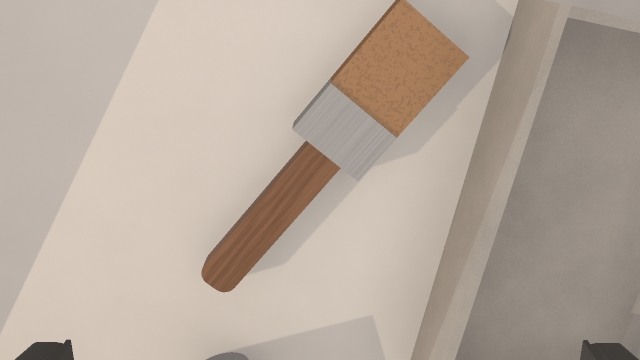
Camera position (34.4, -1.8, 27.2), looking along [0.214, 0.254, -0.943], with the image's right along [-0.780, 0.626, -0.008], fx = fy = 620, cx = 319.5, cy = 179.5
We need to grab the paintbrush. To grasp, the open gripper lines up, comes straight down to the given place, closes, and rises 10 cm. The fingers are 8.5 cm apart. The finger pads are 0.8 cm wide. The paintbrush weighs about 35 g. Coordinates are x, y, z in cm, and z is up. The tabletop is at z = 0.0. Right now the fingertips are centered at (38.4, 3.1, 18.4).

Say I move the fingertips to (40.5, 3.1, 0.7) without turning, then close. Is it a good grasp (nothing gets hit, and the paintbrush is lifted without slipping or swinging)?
No.
